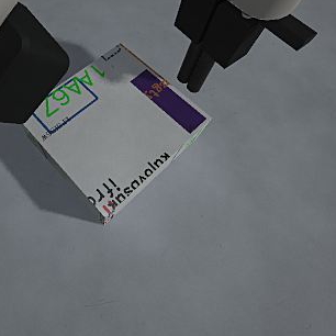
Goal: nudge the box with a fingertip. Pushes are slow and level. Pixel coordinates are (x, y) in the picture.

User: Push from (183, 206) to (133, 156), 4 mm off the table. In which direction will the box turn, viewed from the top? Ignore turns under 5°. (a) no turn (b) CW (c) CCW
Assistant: a
